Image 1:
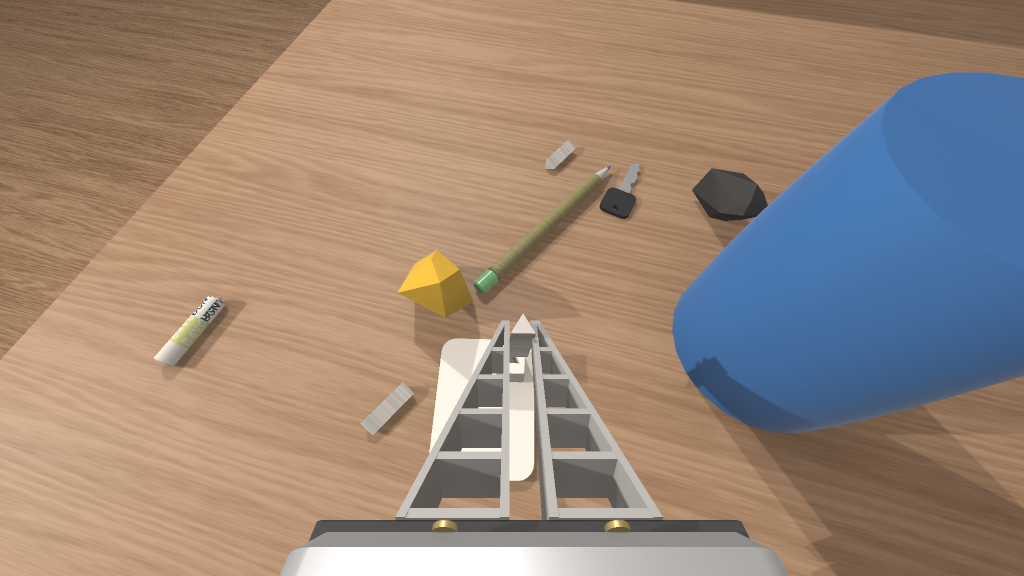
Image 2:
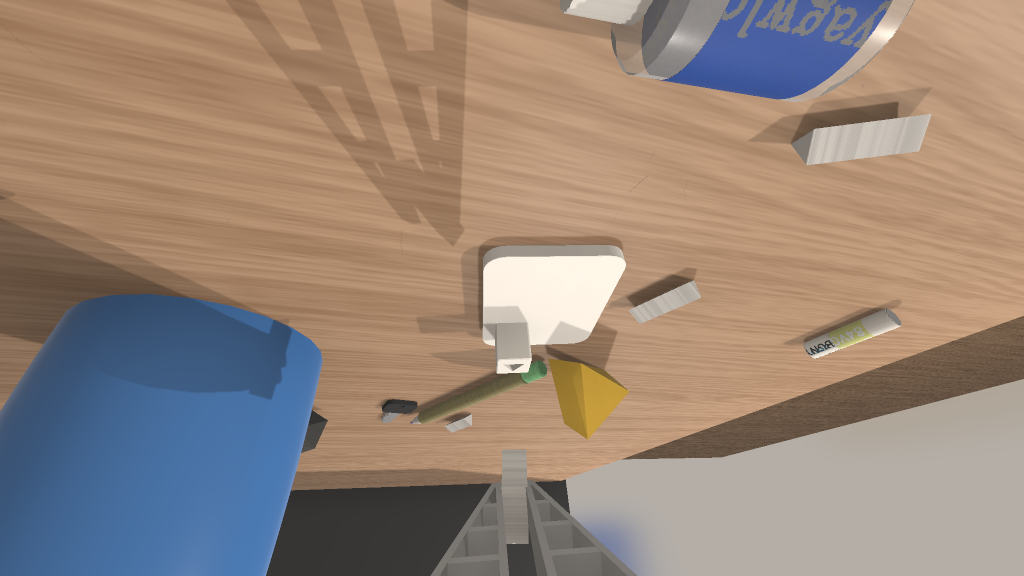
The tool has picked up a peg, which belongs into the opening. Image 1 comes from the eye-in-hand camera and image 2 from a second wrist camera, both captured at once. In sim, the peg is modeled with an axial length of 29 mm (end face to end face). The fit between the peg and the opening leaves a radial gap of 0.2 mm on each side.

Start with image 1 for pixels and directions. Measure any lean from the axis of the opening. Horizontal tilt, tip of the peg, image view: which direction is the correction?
Right
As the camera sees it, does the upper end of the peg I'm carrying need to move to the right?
No
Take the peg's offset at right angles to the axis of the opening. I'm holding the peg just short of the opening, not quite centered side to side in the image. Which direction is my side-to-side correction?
Leftward.
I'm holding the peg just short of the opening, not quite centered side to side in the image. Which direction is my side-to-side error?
Rightward.
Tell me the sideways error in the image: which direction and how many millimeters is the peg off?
Right, 2.9 mm
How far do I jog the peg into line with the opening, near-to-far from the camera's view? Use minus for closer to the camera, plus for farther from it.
+8.4 mm
